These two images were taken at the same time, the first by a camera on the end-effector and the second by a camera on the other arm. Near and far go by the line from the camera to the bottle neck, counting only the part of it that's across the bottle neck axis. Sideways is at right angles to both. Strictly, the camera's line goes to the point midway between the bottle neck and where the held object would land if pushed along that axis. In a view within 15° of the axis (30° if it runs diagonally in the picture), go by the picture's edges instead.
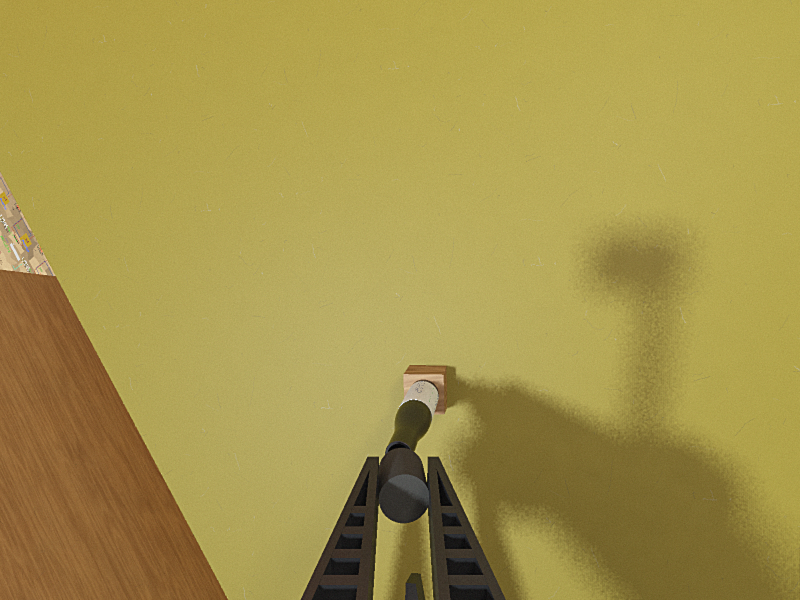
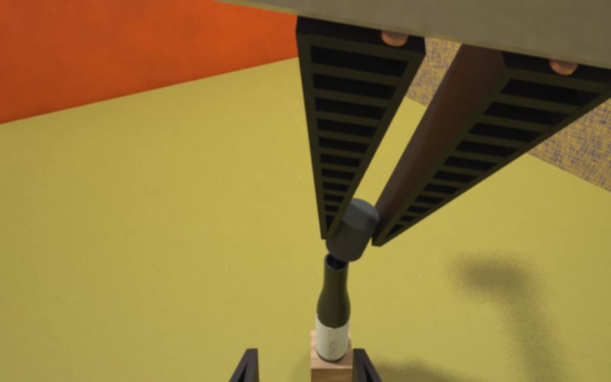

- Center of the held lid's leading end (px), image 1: (400, 469)
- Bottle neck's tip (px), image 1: (398, 454)
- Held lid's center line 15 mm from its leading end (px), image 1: (403, 489)
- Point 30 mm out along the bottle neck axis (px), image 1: (382, 493)
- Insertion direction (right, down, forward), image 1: [0.17, -0.08, 0.98]
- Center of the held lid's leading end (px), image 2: (344, 246)
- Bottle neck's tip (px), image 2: (336, 260)
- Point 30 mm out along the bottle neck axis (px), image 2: (339, 214)
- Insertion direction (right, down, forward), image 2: [0.01, 0.72, 0.69]
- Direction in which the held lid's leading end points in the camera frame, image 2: [-0.21, 0.70, 0.68]
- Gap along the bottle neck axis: 10.7 mm
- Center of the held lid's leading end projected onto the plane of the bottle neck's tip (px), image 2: (343, 261)
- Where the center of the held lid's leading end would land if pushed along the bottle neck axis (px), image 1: (405, 456)
